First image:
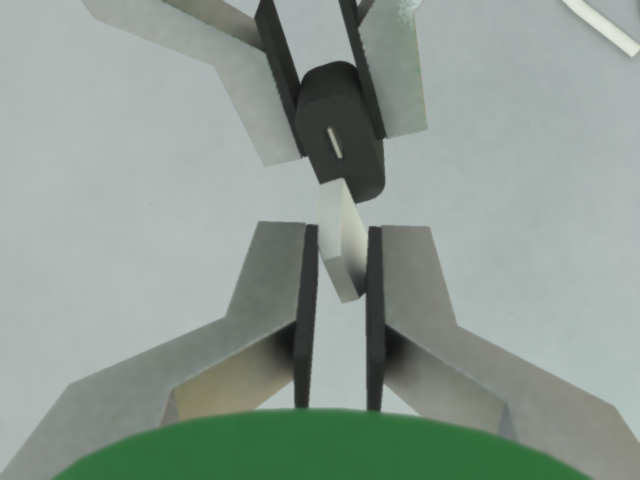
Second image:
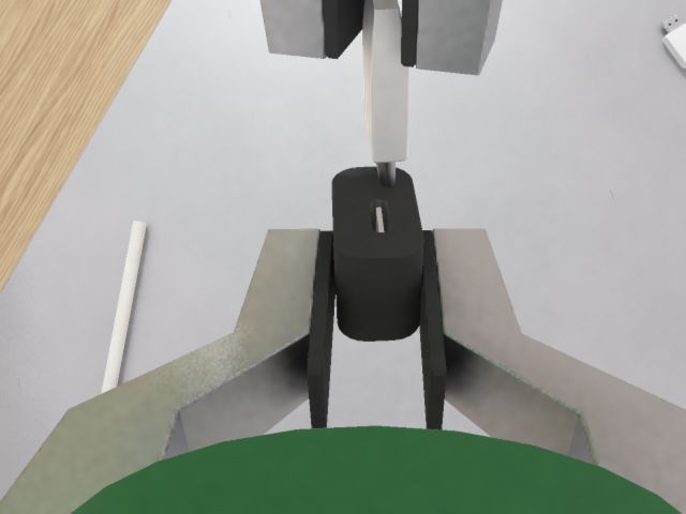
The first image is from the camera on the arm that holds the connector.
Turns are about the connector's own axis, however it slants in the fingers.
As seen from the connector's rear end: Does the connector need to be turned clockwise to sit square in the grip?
yes

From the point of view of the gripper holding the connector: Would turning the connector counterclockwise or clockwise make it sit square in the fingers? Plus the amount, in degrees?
clockwise, 22°
